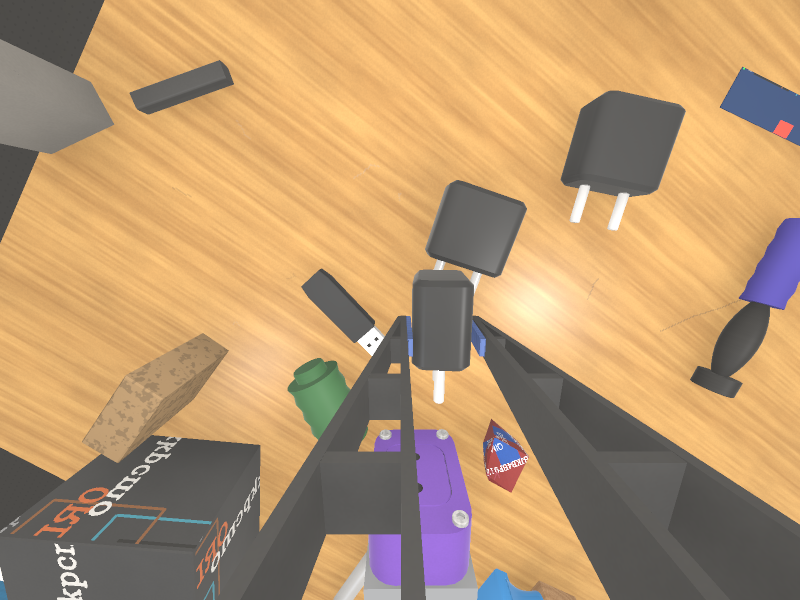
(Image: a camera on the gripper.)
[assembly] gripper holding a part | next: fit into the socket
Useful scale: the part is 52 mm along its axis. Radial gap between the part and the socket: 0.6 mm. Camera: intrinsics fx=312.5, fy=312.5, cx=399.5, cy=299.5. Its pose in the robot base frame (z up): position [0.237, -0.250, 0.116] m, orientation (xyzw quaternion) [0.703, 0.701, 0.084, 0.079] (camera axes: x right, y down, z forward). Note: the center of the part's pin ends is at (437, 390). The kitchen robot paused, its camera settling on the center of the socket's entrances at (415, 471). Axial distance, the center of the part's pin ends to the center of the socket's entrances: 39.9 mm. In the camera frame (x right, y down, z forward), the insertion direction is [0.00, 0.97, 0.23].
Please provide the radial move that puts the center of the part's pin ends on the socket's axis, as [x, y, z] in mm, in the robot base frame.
[0.0, -9.9, 3.3]
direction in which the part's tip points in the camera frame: [0.00, 0.98, 0.21]

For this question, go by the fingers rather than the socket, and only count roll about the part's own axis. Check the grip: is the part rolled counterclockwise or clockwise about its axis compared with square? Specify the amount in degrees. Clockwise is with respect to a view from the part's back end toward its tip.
clockwise, 5 degrees

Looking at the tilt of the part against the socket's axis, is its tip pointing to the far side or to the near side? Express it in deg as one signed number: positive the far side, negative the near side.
-1
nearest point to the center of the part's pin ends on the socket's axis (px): (416, 394)
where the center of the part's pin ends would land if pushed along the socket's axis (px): (435, 465)

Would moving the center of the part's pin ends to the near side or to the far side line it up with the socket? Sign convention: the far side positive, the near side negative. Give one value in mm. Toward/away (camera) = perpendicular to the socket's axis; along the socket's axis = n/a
-4.3

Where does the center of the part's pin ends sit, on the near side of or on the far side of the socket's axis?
far side

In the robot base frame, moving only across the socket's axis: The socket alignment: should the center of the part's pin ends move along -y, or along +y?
-y

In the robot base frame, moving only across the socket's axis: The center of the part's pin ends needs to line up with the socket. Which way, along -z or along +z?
+z

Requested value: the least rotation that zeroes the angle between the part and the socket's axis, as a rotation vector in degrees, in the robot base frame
[0, 1, 0]

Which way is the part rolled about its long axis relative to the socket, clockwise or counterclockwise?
clockwise

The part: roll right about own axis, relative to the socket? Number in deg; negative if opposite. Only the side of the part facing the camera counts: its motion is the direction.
-5
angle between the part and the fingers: 93 degrees

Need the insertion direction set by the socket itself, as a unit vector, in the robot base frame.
[1.00, 0.00, 0.00]
